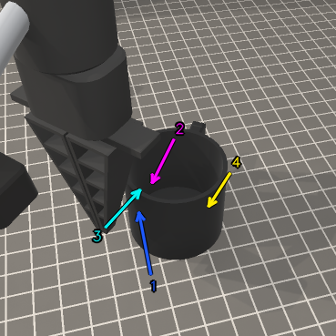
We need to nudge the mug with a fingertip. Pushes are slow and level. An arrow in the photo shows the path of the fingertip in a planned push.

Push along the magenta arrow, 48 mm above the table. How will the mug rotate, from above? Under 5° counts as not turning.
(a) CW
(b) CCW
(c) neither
b
